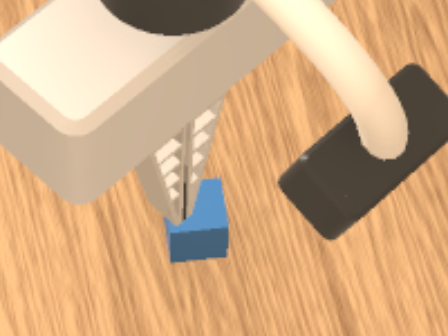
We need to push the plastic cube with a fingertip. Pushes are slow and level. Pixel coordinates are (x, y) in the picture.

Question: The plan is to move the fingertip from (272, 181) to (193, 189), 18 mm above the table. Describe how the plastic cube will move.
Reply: It slides, and turns counterclockwise by about 45° (seen from above).
